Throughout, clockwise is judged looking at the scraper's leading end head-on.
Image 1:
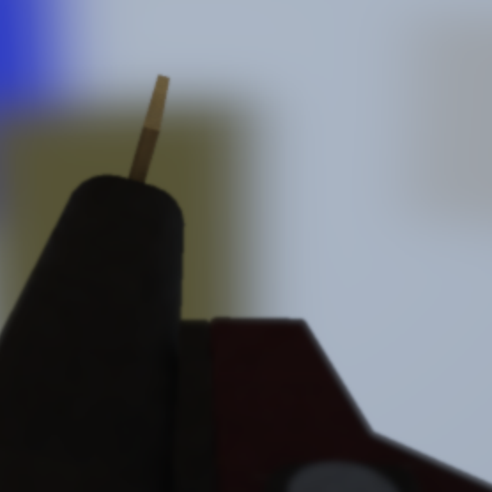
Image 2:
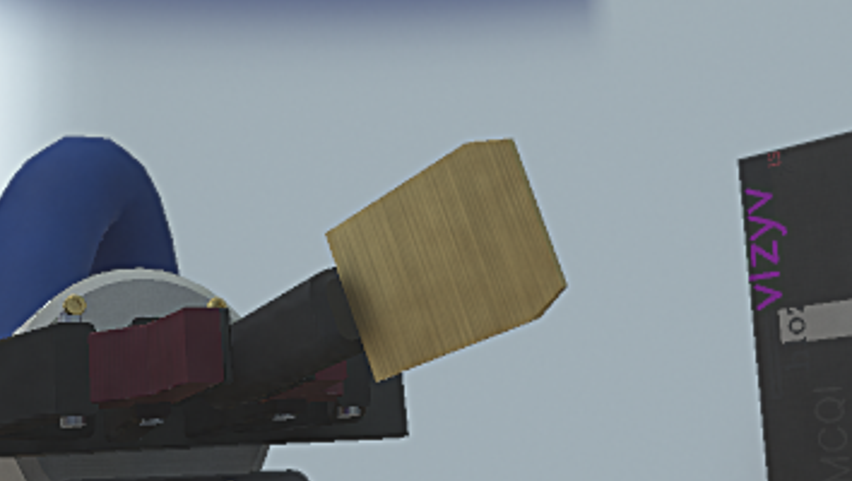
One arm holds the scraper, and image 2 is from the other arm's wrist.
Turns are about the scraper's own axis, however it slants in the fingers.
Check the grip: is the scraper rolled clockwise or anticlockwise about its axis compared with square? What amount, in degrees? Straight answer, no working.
15° anticlockwise

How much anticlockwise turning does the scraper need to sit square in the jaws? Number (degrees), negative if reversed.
-15
